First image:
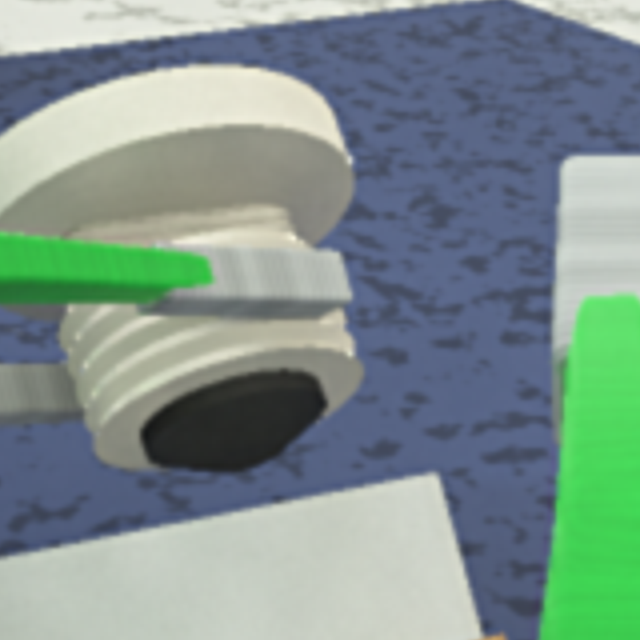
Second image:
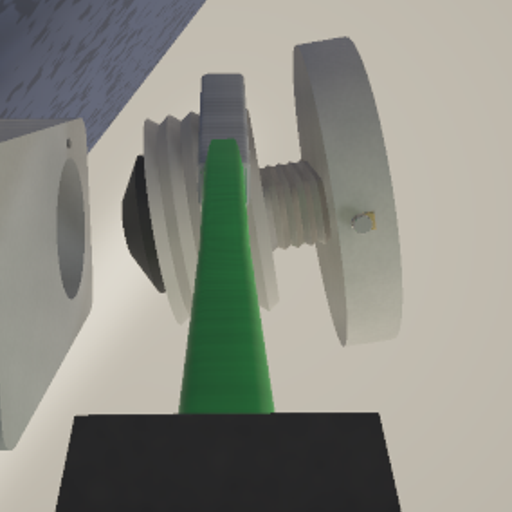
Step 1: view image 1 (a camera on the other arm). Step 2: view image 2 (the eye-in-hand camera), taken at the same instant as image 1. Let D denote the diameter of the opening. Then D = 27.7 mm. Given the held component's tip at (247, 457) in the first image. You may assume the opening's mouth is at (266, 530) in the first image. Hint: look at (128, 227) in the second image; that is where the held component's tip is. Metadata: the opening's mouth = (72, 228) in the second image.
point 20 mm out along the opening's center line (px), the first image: (231, 399)
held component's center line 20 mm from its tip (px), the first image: (205, 335)
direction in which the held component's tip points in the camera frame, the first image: [0.35, 0.92, -0.19]
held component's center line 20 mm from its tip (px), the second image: (228, 211)
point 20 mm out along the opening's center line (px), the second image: (173, 227)
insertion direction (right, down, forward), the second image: [-1.00, 0.01, 0.01]
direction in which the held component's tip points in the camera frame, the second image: [-0.99, 0.16, 0.05]
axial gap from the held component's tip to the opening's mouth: 11 mm
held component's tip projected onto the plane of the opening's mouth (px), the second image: (72, 228)
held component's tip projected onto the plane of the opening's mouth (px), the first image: (266, 530)

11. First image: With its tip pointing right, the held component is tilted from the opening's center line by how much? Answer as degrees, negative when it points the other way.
4

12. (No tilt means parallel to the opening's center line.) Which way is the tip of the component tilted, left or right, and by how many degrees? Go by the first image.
Right, 4 degrees

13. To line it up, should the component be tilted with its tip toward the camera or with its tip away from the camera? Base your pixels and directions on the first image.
Tilt it 8° with its tip away from the camera.

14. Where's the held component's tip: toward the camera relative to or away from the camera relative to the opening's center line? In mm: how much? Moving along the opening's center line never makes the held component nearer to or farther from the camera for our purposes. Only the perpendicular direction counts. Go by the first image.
0 mm
